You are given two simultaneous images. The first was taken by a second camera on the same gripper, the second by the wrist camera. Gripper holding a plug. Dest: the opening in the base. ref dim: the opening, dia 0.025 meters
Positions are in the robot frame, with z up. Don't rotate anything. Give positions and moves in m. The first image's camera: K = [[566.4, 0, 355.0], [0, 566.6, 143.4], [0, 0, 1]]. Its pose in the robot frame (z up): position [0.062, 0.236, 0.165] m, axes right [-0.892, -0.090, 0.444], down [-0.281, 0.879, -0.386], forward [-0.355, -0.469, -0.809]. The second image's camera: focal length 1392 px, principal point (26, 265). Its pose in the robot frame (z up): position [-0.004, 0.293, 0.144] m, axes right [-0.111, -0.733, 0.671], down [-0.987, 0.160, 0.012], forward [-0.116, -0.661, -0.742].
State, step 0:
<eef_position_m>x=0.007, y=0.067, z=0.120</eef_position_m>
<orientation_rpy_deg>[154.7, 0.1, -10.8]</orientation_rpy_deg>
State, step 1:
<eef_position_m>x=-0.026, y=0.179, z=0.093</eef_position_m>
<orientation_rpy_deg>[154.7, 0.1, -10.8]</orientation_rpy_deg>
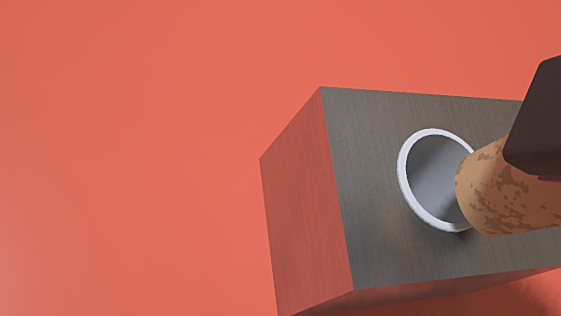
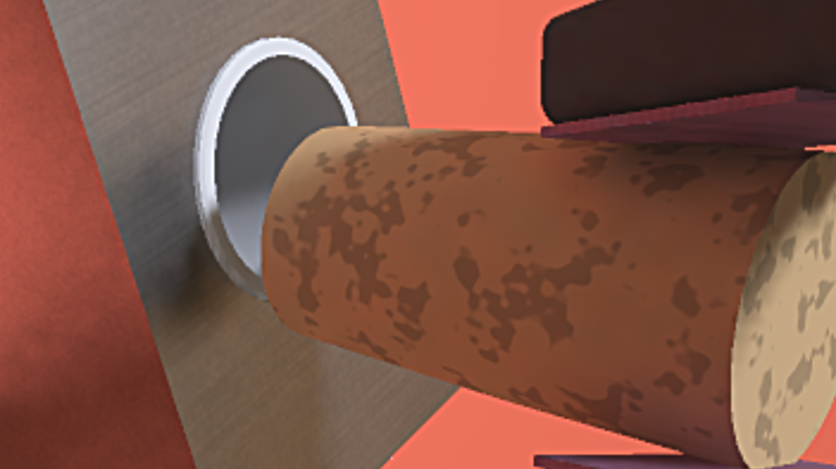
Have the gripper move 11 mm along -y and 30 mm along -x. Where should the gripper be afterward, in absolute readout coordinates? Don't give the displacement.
x=-0.056, y=0.168, z=0.093
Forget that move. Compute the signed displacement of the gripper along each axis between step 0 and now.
x=-0.033, y=0.112, z=-0.027
